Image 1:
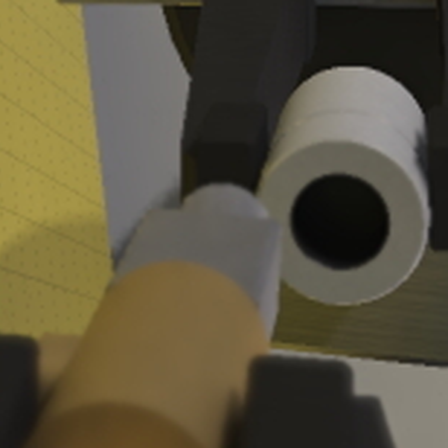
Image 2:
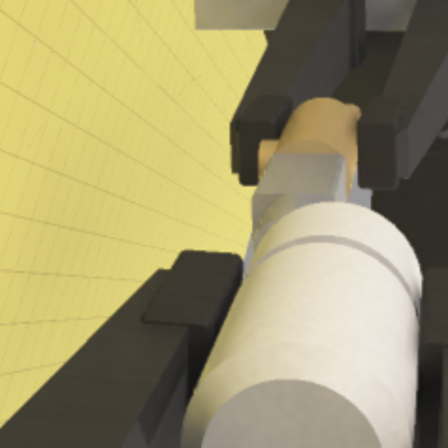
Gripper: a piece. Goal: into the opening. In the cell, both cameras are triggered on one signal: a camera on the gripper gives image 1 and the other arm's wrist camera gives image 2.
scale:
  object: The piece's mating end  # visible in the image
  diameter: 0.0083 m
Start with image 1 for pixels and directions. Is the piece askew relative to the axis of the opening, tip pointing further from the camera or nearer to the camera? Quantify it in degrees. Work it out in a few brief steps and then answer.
Tip at (223, 230)
30 mm back along its center line: (168, 376)
If it were straight, that would be at (173, 374)
The difference has a component of 3.3 px further from the camera
At about 14.21 px/mm, that's 3.3 / 14.21 = 0.2 mm
Its rear end leans asin(0.2 / 30) = 0° that way
=> 0°
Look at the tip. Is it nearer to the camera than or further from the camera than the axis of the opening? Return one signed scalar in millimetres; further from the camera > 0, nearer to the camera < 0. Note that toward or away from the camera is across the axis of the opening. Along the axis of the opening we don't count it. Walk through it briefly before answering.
Tip at (223, 230), opening at (339, 222)
Gap along the axis ≈ 25.1 mm
Pushed straight in, it lands at (252, 148)
Its miss has a component of 48.6 px nearer to the camera
Scale that way ≈ 9.93 px/mm
Offset = 48.6 / 9.93 = 4.9 mm
=> -4.9
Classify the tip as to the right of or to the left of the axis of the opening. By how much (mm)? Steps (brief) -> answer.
Tip at (223, 230), opening at (339, 222)
Gap along the axis ≈ 25.1 mm
Pushed straight in, it lands at (252, 148)
Its miss has a component of 102.1 px to the left
Scale that way ≈ 10.36 px/mm
Offset = 102.1 / 10.36 = 9.9 mm
=> Left, 9.9 mm
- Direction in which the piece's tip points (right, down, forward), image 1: [0.16, -0.13, 0.98]
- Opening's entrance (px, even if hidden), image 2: (335, 283)
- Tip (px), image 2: (285, 248)
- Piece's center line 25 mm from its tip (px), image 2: (307, 181)
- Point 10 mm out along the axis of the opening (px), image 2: (344, 245)
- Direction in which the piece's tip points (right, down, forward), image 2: [-0.08, 0.15, -0.99]
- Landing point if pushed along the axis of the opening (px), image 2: (249, 344)
